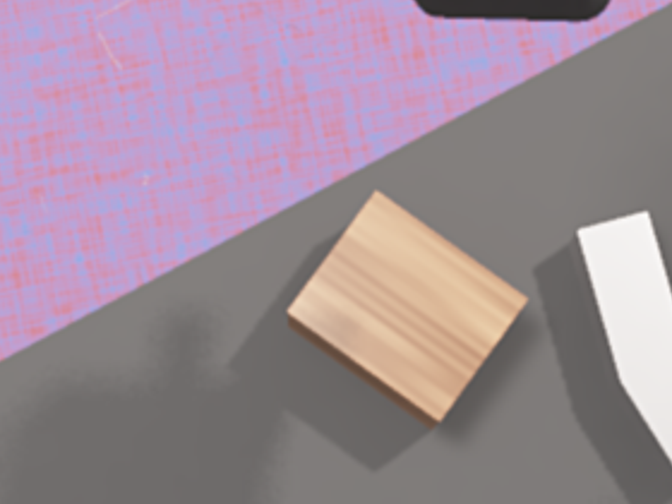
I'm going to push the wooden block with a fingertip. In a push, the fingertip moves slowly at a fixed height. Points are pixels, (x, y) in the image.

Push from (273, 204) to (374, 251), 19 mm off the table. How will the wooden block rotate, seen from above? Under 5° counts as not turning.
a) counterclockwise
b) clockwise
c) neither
b
